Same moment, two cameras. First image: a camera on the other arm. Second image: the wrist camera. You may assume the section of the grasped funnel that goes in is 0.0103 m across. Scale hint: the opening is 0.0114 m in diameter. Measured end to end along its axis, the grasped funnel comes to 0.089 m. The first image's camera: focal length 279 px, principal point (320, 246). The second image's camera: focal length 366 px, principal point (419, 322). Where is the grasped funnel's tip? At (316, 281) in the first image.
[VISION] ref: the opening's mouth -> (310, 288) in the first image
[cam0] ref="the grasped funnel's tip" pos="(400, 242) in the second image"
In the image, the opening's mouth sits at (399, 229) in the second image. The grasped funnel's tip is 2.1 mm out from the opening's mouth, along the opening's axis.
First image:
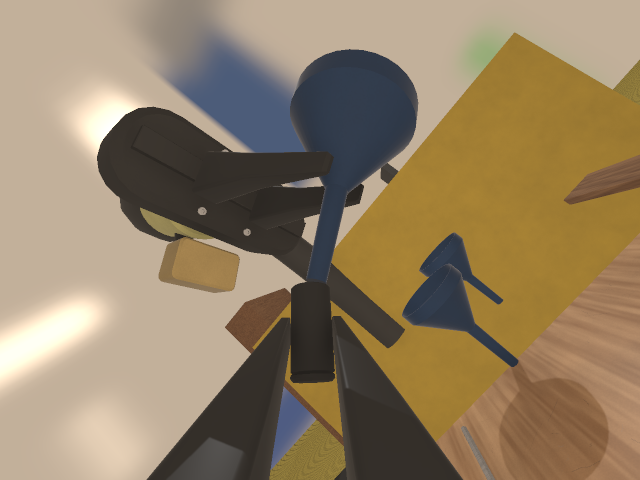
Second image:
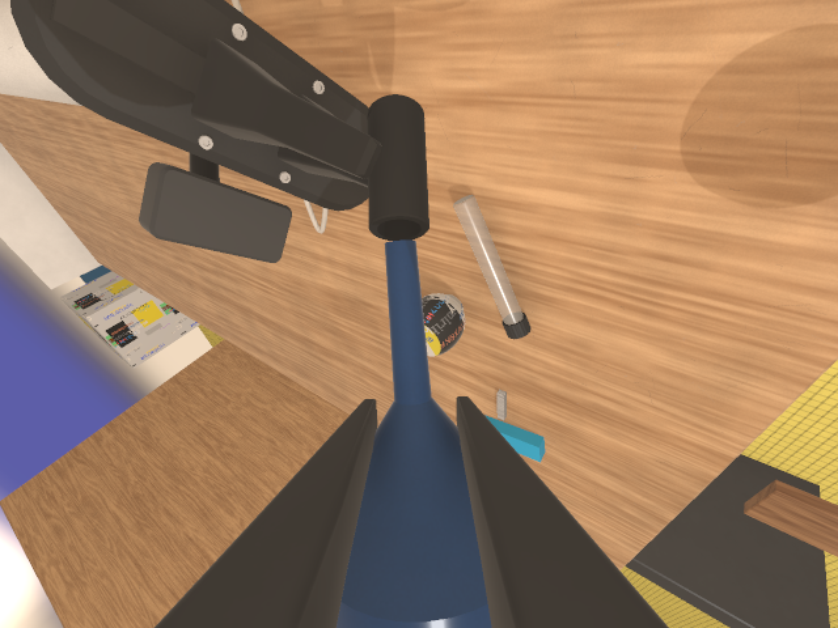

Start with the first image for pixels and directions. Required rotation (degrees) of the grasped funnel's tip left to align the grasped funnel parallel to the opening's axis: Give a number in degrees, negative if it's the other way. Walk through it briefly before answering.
Tip at (316, 281)
50 mm back along its center line: (339, 176)
If it were straight, that would be at (312, 184)
The difference has a component of 26.2 px right
At about 2.13 px/mm, that's 26.2 / 2.13 = 12.3 mm
Its rear end leans asin(12.3 / 50) = 14° that way, so its tip points left
So: -14
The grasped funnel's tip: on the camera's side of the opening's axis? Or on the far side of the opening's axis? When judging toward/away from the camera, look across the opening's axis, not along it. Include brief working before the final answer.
The first image: tip at (316, 281), opening at (310, 288)
The second image: tip at (400, 242), opening at (399, 229)
Let g be the gap along the axis, d the offset away from the first image's camera, and s the offset to the right in the first image
s ≈ 2.3 mm
In the first image it looks 2.7 mm out along the axis: 0.94 g - 0.35 d = 2.7
In the second image it looks 0.2 mm across the axis (right is positive): 0.73 d + 0.68 s = 0.2
Solving: g = 2.2 mm, d = -1.9 mm
So: camera's side
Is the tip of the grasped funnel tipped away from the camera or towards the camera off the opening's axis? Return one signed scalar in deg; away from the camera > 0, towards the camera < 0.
9
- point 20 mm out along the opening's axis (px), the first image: (309, 244)
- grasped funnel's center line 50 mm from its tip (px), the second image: (415, 425)
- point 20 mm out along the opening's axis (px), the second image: (401, 305)
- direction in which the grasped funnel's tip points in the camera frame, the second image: [-0.08, -0.99, -0.11]
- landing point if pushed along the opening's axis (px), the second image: (400, 234)
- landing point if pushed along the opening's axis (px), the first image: (316, 286)
